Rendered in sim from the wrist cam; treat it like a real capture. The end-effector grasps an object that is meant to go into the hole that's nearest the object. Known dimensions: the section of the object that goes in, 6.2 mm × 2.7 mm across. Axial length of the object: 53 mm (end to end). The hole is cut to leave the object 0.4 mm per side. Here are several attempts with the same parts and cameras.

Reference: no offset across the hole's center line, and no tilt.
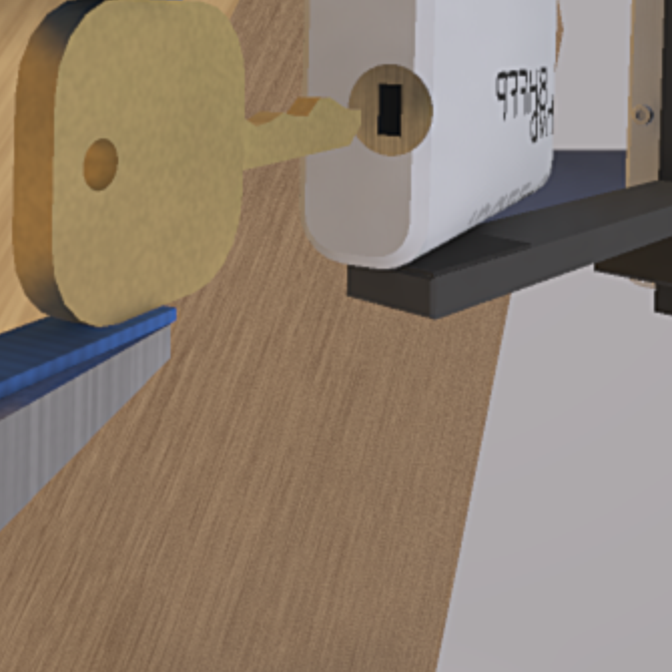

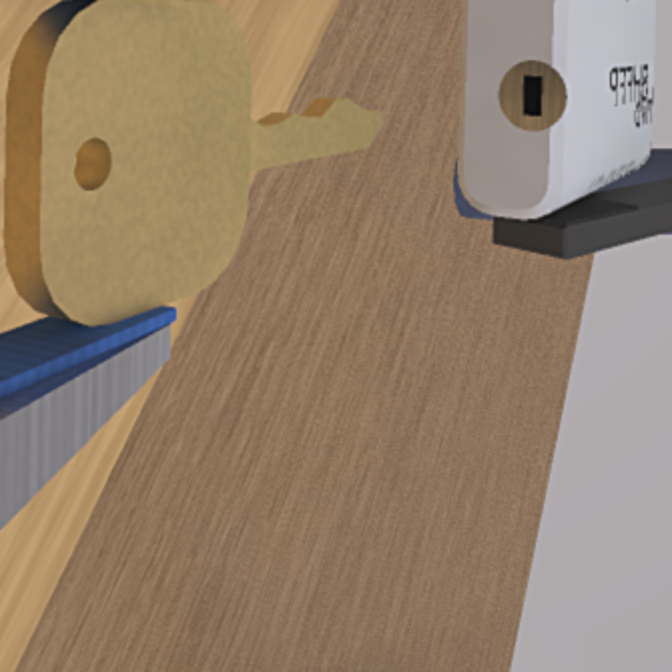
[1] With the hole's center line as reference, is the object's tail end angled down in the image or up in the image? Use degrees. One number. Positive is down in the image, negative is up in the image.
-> 0
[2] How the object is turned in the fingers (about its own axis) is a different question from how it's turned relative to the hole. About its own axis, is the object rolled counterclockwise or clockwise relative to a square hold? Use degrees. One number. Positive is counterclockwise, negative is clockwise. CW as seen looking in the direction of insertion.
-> 0
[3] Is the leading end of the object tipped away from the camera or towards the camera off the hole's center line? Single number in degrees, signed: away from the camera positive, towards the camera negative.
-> 0
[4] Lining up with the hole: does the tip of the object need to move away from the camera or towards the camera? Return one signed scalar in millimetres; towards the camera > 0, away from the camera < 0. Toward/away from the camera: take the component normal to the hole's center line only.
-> 0.1
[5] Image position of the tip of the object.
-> (371,118)
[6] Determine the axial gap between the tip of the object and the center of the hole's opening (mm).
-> 57.3 mm

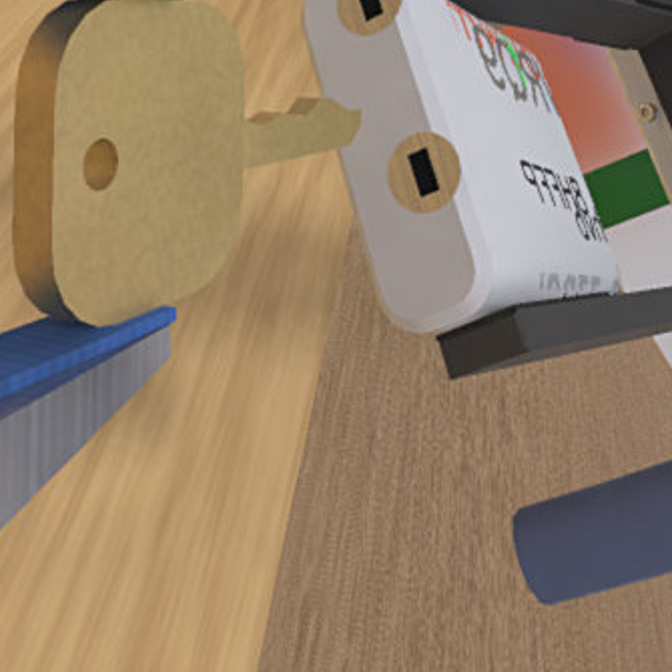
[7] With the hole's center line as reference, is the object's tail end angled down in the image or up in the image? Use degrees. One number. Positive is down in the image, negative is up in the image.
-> 12
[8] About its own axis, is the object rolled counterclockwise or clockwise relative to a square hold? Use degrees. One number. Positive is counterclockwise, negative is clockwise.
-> 0
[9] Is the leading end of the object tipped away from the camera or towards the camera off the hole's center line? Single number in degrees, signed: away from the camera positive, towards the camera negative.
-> 8
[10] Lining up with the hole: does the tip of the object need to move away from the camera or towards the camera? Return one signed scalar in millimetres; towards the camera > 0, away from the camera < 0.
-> -4.3
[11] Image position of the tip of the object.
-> (350,116)
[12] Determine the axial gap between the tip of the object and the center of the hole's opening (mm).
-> 31.0 mm

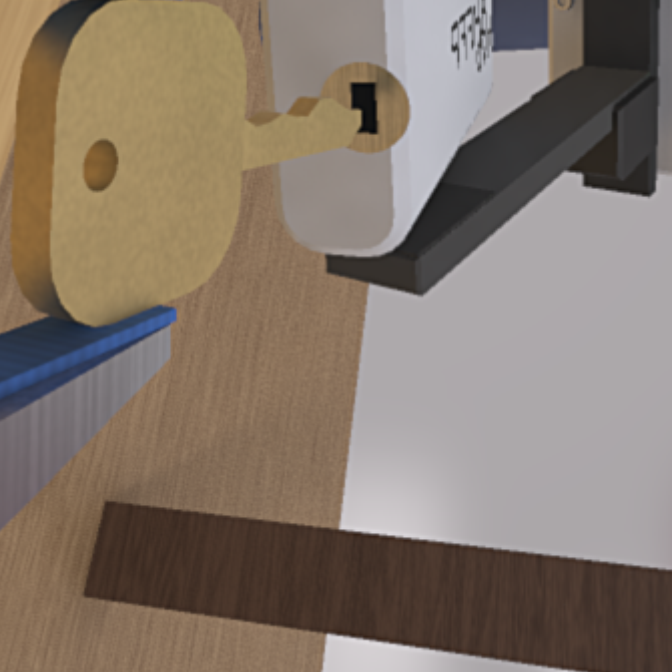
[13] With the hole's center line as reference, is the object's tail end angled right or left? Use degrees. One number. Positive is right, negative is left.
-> -9
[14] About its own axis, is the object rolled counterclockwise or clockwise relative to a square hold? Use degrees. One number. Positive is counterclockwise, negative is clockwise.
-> -2
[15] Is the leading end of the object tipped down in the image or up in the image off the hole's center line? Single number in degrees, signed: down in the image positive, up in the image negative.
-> 12
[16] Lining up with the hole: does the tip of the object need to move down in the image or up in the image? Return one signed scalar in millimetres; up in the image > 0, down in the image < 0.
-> -1.2
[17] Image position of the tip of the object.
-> (350,116)
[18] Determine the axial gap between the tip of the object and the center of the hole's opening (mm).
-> 7.5 mm

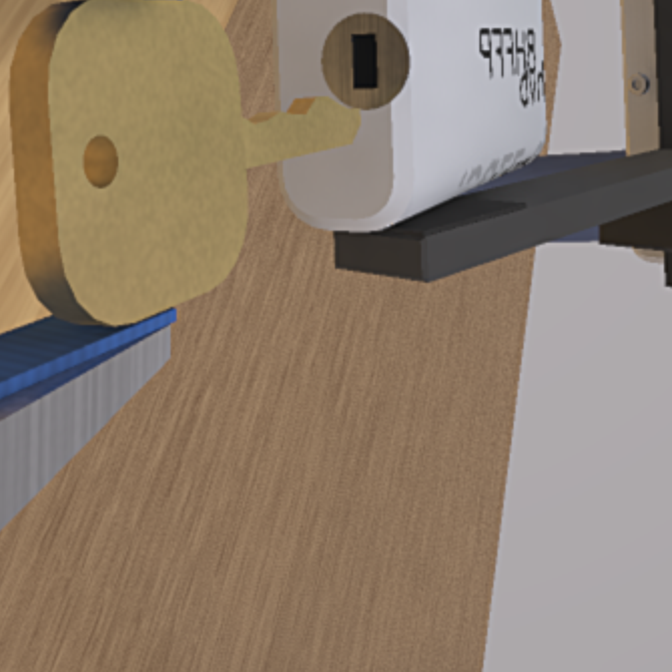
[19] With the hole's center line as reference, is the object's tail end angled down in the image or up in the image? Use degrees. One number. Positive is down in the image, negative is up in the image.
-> 0
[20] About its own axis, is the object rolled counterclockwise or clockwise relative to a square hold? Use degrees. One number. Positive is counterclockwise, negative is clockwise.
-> 7
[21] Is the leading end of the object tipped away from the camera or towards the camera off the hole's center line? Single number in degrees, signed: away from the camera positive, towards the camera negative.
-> 0
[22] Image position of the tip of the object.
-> (350,116)
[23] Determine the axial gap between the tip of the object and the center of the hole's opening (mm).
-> 4.3 mm

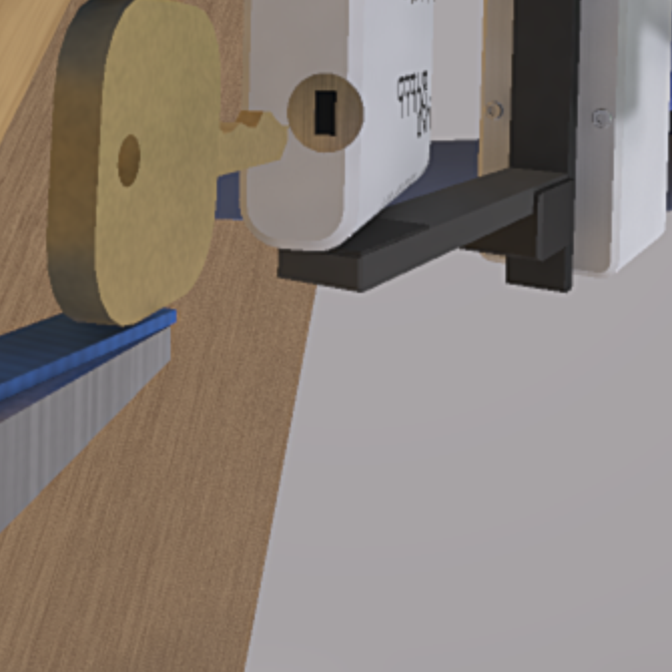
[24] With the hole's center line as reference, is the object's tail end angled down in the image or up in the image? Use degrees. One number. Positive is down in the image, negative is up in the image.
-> -2
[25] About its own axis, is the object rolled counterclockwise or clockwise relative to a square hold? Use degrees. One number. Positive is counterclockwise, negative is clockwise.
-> 0
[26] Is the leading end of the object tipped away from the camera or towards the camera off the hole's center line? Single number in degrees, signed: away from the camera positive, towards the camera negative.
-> 3
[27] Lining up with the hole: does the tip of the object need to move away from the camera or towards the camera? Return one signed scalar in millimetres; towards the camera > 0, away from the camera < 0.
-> -1.4
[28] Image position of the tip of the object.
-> (277,132)
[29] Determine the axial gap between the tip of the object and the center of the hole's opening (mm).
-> 27.7 mm

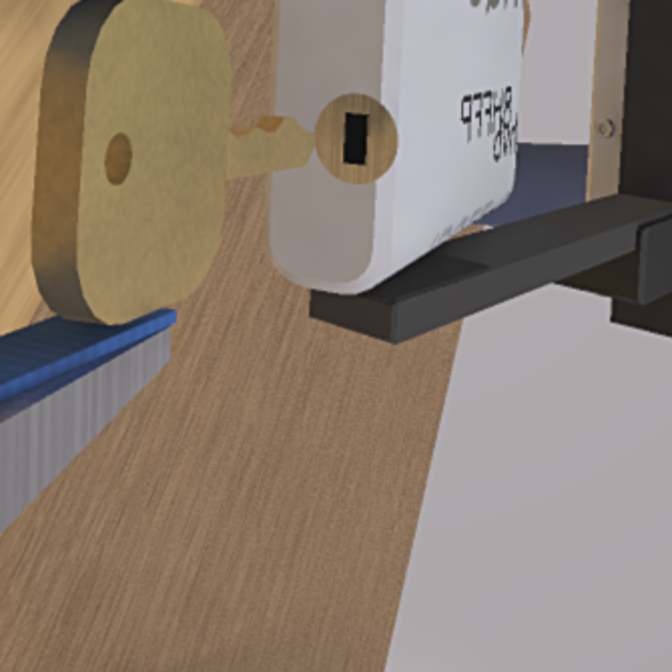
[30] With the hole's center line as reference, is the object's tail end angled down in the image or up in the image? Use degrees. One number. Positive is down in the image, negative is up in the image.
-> -3
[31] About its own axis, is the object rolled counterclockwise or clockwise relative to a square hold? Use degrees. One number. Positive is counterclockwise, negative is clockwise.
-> 0
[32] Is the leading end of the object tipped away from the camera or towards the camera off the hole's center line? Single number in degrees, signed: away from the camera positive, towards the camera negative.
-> 8
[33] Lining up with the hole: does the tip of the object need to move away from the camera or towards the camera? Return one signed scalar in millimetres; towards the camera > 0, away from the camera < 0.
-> 1.4
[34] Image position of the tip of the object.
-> (304,139)
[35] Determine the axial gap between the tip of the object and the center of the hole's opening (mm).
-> 11.9 mm

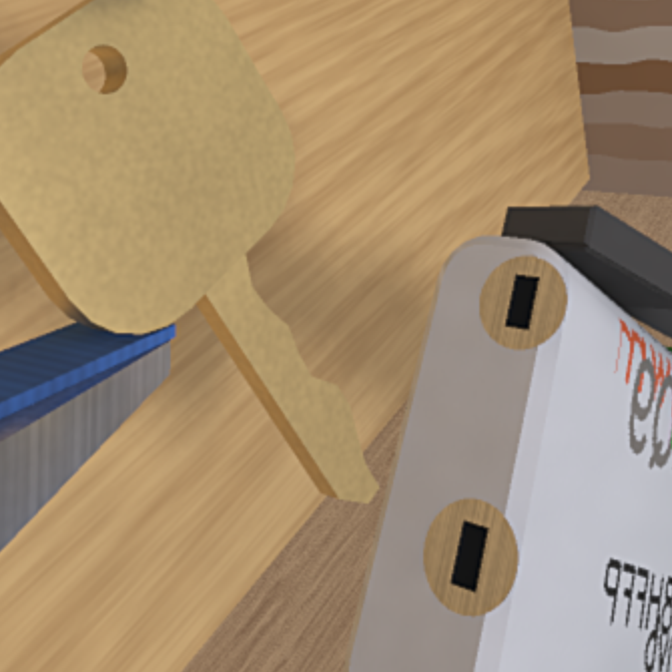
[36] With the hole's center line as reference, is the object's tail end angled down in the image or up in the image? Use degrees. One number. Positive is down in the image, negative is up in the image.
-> -31
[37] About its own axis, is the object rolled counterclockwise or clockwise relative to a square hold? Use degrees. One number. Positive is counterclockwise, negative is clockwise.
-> 18
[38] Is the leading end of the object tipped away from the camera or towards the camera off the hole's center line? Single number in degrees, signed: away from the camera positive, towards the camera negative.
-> -12
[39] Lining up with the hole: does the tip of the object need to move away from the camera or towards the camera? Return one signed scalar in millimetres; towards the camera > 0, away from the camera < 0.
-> -2.4
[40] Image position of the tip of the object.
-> (364,492)
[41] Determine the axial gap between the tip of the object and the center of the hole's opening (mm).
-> 28.9 mm
